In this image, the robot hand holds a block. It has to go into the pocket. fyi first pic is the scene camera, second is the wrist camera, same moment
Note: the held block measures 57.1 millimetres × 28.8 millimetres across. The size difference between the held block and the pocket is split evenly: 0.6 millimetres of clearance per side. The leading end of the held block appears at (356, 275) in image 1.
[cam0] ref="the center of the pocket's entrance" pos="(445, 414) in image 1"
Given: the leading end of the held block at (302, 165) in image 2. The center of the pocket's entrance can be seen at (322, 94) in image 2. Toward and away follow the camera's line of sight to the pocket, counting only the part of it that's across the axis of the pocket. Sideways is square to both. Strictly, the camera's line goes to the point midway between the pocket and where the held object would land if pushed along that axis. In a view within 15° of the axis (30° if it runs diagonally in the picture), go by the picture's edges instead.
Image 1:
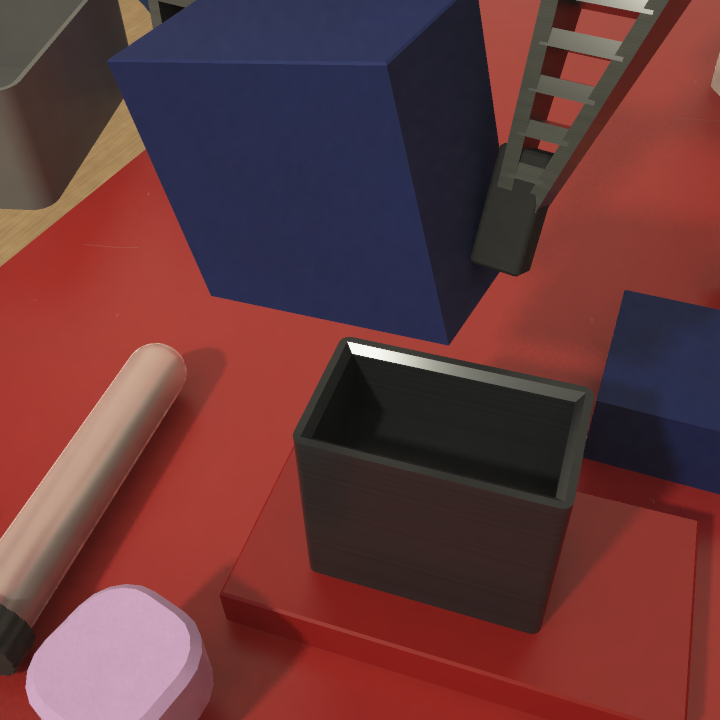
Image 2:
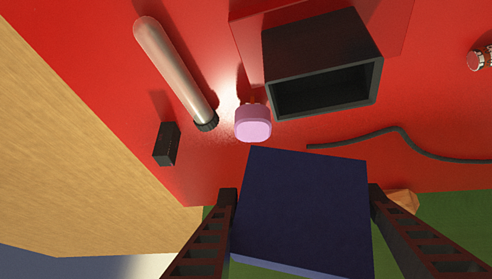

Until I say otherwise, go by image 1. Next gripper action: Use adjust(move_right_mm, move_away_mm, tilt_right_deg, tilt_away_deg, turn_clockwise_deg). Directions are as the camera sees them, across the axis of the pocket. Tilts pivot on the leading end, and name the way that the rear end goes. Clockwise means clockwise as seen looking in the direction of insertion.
adjust(20.1, 1.5, 12, -3, -12)
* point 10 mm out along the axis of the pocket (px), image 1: (447, 386)
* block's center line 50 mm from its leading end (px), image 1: (286, 37)
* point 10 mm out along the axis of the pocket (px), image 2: (325, 105)
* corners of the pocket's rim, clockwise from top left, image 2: (271, 86), (376, 63), (369, 101), (279, 118)
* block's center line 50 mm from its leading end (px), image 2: (294, 264)
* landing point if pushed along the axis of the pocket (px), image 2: (293, 107)
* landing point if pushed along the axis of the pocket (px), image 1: (362, 417)
